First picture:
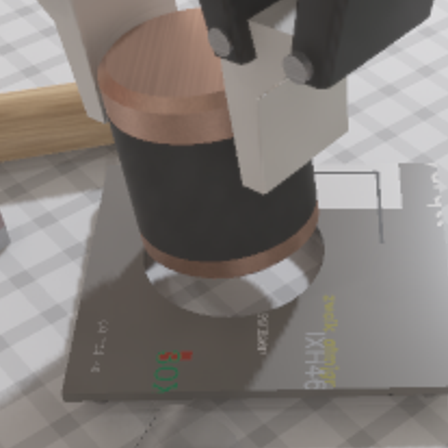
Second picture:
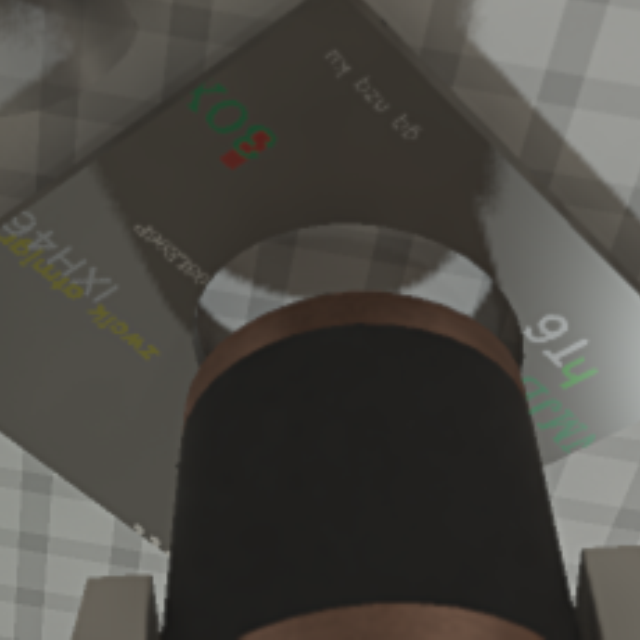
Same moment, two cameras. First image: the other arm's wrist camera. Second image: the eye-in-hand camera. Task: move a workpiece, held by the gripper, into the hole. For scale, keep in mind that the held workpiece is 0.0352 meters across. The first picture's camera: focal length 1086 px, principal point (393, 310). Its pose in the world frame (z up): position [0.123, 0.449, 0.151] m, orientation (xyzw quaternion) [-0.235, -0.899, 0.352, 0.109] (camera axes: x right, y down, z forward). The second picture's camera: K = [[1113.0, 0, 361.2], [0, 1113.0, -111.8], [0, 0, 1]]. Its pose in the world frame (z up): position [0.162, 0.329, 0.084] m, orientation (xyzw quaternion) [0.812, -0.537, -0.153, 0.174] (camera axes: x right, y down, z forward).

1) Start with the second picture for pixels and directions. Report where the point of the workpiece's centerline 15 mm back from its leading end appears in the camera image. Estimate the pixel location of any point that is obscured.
(363, 538)
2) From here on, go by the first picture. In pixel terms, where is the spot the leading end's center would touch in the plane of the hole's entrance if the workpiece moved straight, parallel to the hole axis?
(234, 249)
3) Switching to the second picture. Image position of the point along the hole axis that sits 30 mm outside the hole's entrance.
(333, 636)
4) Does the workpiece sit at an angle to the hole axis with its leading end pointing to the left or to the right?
left
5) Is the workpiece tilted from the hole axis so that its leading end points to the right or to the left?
left
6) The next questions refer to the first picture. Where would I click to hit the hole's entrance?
(234, 251)
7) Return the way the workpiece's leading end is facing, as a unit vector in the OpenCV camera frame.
[0.06, 0.73, 0.68]
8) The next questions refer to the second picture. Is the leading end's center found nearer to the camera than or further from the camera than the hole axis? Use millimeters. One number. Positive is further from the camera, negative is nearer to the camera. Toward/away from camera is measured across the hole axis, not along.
0.2
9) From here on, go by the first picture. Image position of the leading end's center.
(232, 227)
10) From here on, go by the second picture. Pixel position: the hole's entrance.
(356, 350)
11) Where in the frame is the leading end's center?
(355, 399)
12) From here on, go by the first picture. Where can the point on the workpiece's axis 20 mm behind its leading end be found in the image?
(214, 142)
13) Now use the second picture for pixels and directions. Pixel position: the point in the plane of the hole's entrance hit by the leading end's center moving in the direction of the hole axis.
(359, 351)
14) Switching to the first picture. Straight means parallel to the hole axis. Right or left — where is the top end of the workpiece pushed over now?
It is pushed over to the left.
